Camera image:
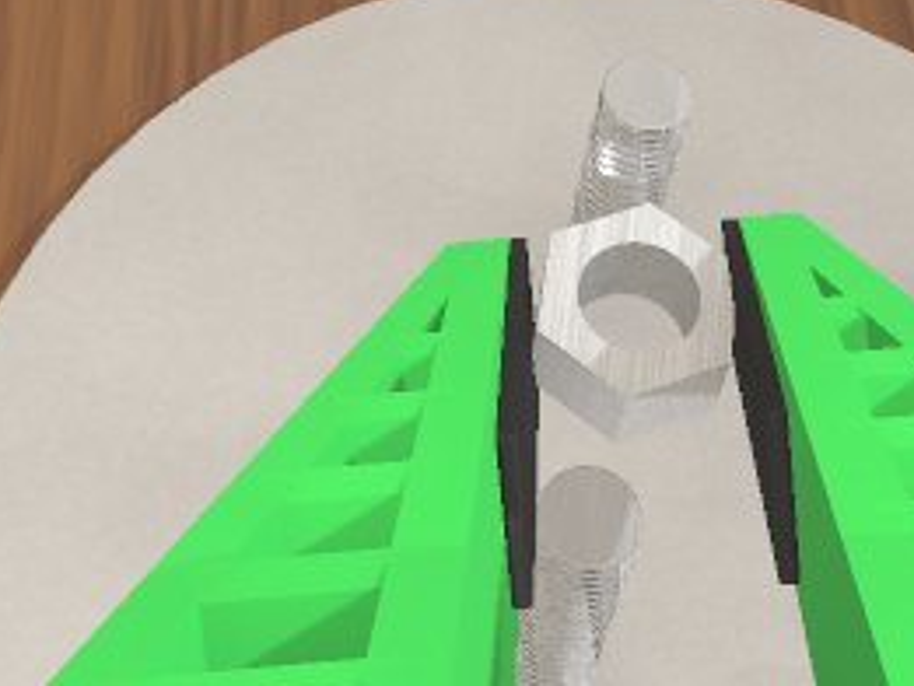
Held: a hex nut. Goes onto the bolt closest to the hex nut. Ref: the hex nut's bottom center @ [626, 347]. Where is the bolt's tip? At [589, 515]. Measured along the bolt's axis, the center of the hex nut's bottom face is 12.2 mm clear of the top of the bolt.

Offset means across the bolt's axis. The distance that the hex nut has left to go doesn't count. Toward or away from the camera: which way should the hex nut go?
Toward the camera
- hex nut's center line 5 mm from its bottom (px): [635, 310]
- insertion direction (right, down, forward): [-0.13, 0.68, 0.72]
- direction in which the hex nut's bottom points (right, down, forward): [-0.12, 0.68, 0.73]
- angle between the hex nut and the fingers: 52°
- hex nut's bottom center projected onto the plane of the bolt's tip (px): [601, 430]
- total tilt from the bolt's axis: 1°
